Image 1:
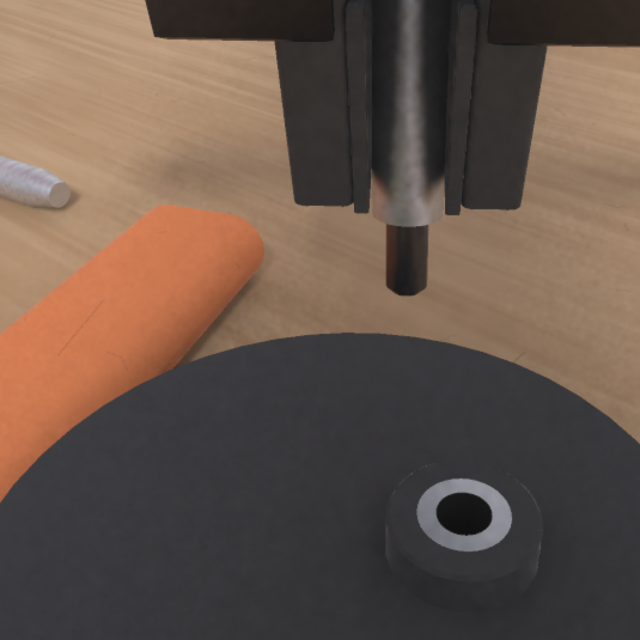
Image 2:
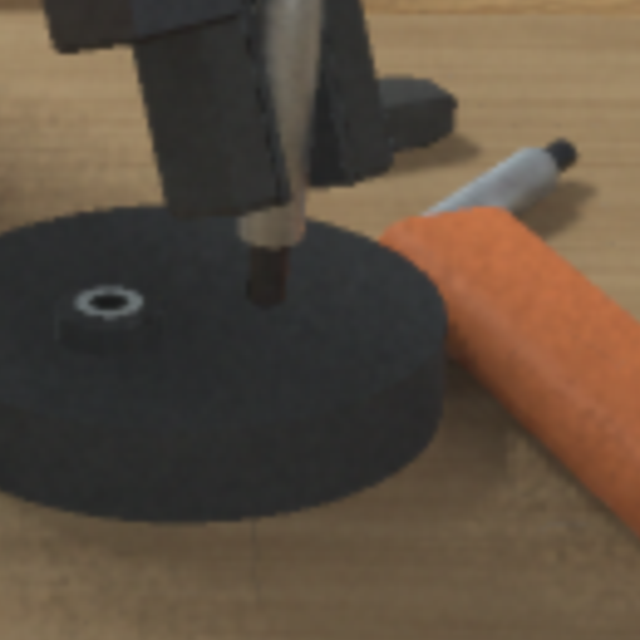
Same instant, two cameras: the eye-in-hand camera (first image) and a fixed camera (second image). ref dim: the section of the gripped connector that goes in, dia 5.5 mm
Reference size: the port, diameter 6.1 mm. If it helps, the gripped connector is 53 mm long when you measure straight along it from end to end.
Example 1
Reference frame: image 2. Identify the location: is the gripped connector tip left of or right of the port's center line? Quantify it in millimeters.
22.6 mm right
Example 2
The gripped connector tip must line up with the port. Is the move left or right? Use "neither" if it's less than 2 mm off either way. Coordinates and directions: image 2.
Left
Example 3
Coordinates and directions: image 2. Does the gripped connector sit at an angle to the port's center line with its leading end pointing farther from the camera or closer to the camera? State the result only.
Farther
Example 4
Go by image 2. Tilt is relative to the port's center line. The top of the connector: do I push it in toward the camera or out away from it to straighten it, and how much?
Out away from the camera, 4 degrees
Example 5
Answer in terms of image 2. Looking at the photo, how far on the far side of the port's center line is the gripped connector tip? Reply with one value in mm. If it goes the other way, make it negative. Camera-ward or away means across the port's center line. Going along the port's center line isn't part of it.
-20.1
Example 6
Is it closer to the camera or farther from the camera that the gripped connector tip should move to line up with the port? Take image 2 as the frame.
Farther
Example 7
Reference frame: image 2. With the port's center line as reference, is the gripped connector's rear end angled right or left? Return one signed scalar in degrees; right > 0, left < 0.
+3
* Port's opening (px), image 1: [464, 513]
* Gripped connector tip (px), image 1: [406, 289]
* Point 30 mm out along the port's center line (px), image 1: [480, 273]
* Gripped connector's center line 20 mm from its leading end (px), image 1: [408, 145]
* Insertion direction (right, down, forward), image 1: [-0.01, 0.89, 0.46]
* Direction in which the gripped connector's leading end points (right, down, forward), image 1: [-0.01, 0.93, 0.38]
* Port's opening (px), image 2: [109, 302]
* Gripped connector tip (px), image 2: [265, 301]
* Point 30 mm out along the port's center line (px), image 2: [107, 114]
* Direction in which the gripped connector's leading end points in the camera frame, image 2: [-0.02, 0.87, 0.50]
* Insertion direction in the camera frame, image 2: [0.03, 0.90, 0.43]
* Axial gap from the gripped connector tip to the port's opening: 9.6 mm
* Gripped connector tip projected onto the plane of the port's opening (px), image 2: [264, 361]
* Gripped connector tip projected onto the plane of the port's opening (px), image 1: [405, 348]
